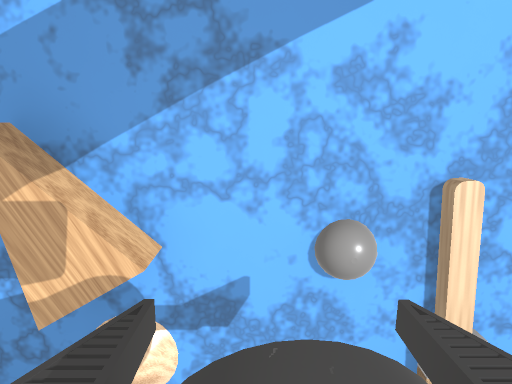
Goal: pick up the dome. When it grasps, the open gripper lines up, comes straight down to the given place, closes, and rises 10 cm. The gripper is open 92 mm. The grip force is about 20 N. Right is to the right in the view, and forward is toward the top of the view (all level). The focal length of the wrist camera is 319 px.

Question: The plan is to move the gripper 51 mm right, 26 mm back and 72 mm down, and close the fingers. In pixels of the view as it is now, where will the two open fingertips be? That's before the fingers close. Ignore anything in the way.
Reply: [275, 286] and [423, 286]

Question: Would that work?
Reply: No.
